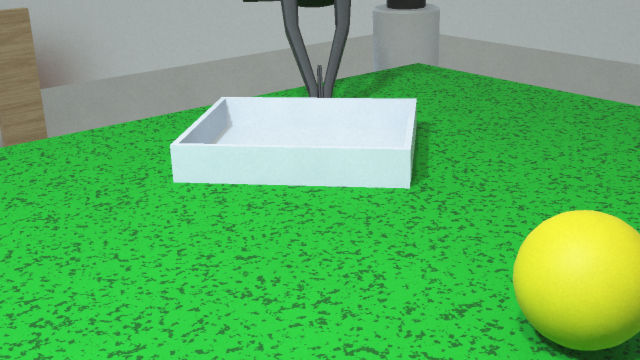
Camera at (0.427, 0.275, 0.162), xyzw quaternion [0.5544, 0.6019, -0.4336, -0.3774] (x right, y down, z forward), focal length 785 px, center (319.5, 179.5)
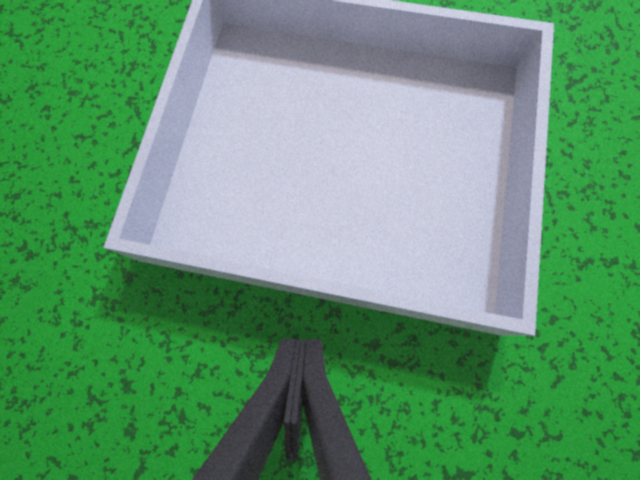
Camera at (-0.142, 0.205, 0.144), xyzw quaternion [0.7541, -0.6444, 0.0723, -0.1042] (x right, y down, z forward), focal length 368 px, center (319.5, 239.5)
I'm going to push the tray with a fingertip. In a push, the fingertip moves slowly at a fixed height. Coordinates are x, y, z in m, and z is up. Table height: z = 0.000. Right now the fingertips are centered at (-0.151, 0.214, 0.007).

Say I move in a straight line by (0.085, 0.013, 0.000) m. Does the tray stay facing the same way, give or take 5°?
No.

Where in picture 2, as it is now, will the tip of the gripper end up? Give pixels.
(305, 137)

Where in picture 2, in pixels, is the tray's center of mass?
(342, 150)
